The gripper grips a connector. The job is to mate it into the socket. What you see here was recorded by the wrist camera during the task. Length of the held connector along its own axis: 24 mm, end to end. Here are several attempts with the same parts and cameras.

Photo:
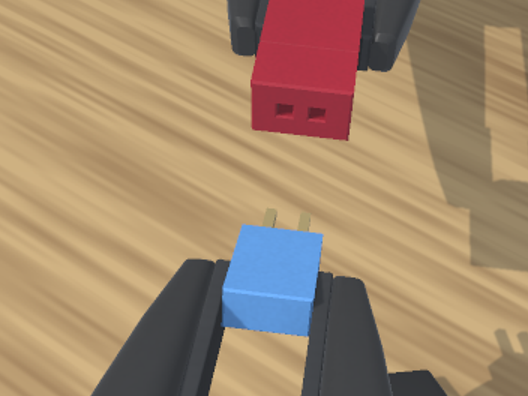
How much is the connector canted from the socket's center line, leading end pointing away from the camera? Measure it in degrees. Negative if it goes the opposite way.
+20
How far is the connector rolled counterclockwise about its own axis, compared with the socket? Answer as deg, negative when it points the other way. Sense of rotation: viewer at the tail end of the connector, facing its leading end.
0
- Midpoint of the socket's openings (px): [300, 113]

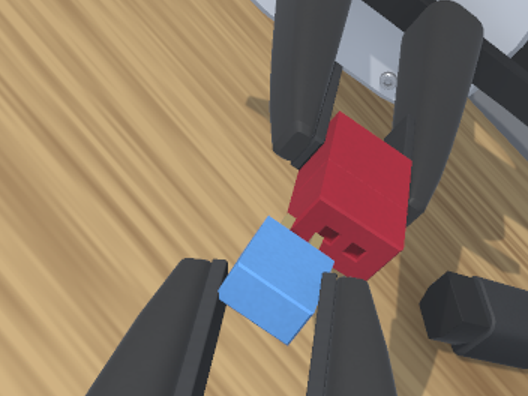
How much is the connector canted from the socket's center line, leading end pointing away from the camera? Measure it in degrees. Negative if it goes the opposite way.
+16
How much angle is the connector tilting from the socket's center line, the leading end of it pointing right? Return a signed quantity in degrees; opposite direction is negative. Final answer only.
+6
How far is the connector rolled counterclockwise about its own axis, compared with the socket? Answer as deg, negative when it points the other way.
+5
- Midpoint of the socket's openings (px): [341, 244]
